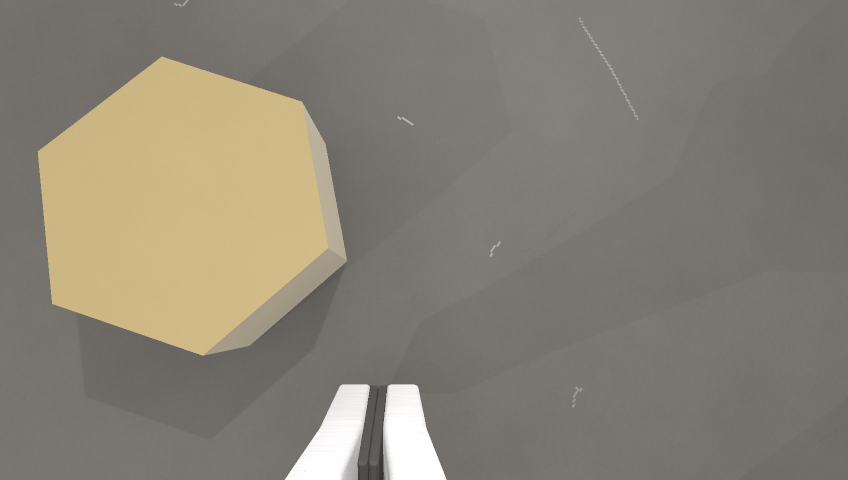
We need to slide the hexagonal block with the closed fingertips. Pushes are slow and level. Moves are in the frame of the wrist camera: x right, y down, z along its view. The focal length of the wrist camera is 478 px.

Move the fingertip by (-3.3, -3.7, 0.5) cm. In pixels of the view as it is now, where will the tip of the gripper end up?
(260, 266)

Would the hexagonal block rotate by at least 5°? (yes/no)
no

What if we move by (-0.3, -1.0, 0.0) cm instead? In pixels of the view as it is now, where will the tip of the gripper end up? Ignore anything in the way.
(367, 369)
